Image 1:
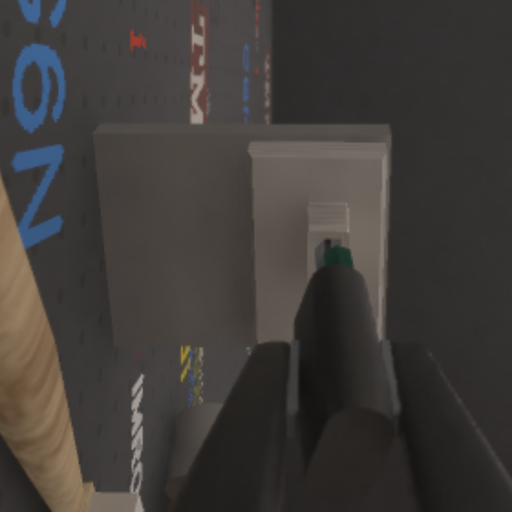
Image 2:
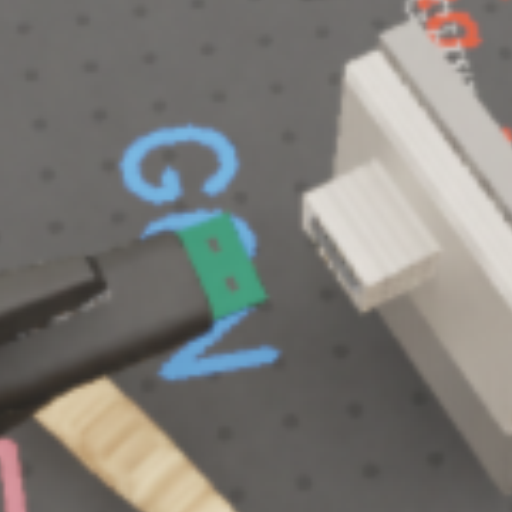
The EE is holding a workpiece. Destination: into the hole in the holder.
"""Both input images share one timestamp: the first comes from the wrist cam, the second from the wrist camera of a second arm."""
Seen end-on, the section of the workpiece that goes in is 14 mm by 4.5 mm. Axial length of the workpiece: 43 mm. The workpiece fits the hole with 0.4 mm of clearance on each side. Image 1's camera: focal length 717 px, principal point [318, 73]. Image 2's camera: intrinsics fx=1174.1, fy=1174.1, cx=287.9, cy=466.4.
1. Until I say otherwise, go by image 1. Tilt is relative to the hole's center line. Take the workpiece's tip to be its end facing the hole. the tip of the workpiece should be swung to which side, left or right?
right
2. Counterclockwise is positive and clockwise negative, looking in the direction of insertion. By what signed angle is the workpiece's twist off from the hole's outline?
-19°
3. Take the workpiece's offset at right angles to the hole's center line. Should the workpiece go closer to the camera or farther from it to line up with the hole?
Farther
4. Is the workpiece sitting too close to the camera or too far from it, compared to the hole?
Too close
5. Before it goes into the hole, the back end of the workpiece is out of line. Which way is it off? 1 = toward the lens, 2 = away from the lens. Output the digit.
1
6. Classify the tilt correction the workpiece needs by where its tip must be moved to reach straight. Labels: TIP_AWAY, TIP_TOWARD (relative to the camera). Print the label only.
TIP_TOWARD
